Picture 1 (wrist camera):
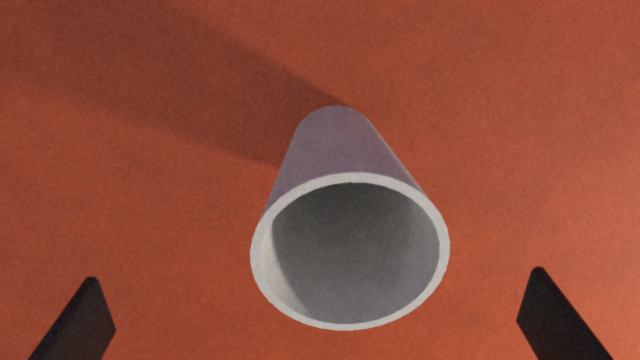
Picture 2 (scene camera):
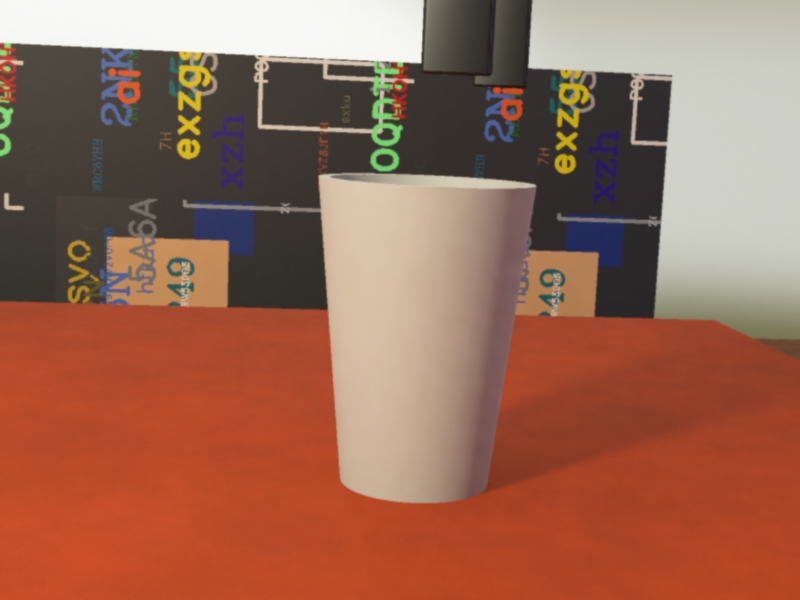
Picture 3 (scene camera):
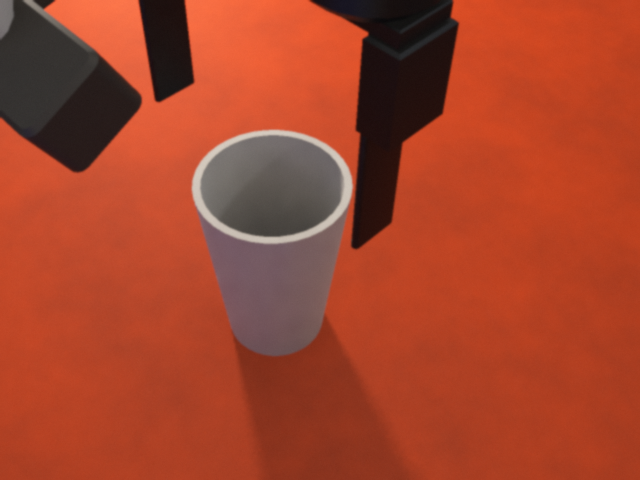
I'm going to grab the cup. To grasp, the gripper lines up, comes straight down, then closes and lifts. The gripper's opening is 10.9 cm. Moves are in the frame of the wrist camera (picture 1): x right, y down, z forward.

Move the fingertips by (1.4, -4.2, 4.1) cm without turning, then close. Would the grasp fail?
Yes
